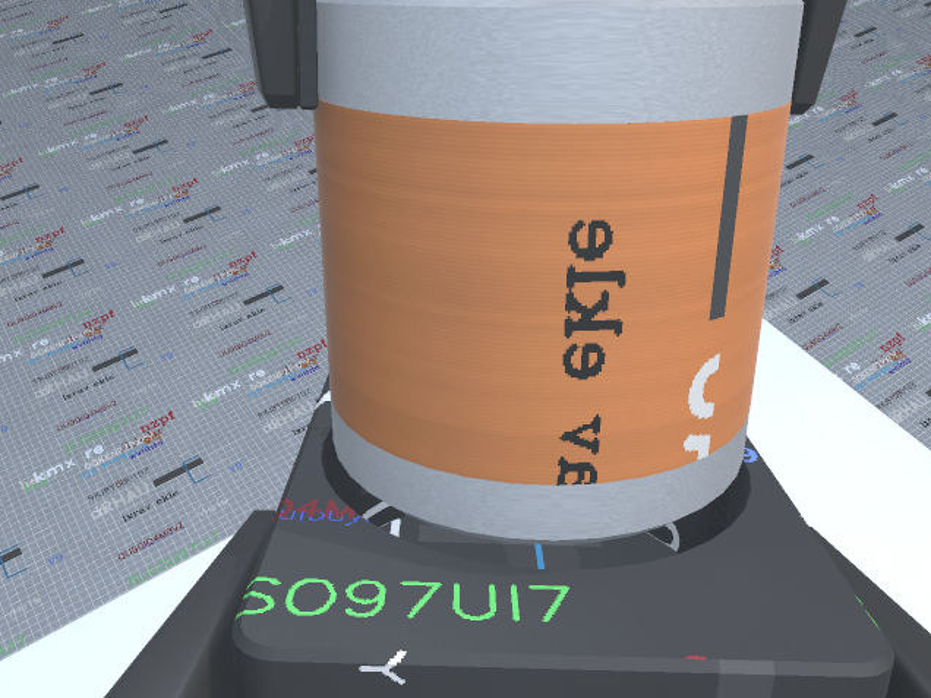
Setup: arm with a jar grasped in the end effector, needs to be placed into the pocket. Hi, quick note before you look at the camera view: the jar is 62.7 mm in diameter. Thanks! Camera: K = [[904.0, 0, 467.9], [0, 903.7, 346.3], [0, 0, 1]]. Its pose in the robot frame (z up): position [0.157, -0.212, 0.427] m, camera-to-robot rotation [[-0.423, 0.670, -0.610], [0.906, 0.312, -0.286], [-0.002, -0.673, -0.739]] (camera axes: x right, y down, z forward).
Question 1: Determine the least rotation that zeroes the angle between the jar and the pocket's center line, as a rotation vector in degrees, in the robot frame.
[-1, -3, -1]
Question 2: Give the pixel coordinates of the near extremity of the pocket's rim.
[525, 567]
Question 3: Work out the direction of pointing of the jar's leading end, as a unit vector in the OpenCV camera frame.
[0.00, 0.93, 0.38]
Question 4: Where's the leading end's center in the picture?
[535, 436]
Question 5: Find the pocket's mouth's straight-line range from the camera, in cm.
15.4 cm
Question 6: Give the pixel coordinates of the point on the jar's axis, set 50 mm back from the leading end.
[546, 111]
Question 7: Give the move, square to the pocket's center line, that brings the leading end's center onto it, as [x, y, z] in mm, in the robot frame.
[-7.0, -2.5, -3.9]
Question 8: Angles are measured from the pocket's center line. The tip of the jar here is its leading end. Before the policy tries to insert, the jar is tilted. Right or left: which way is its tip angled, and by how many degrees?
Right, 2 degrees
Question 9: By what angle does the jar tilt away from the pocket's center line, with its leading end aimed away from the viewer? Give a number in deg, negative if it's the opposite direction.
3
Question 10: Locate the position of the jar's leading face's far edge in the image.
[539, 363]
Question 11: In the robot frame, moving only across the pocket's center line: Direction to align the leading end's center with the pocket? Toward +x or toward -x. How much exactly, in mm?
-x, 7.0 mm
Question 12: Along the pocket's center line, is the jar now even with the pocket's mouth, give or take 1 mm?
no
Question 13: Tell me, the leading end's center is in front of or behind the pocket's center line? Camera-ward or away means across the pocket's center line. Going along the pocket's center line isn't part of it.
in front
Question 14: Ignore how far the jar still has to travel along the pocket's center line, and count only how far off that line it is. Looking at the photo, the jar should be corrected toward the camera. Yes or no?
No
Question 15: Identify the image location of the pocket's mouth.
[533, 450]
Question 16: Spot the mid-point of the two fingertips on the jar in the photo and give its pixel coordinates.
[548, 109]
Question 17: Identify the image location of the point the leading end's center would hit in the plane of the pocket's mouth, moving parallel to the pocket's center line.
[532, 473]
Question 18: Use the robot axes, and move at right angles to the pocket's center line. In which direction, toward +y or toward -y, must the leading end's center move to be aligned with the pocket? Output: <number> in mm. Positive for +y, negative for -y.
-2.5
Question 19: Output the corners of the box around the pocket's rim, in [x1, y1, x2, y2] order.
[321, 373, 749, 569]
